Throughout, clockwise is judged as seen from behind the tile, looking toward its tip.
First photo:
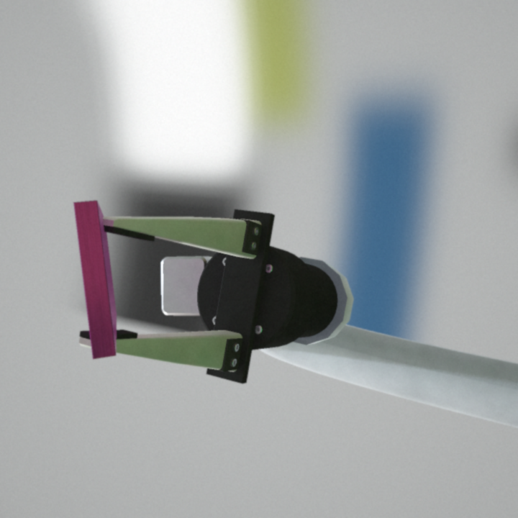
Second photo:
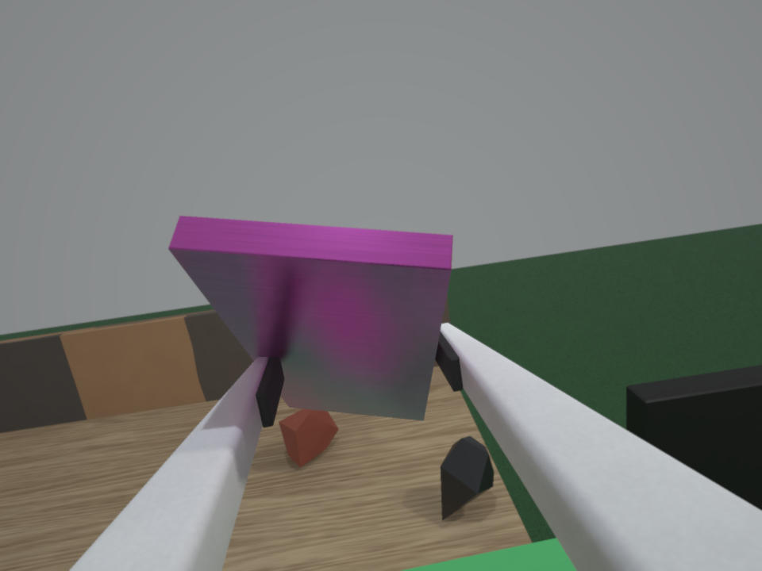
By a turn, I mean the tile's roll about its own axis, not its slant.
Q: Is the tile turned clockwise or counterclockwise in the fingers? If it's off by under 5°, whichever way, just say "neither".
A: clockwise

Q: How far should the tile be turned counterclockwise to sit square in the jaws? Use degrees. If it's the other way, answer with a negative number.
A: 16
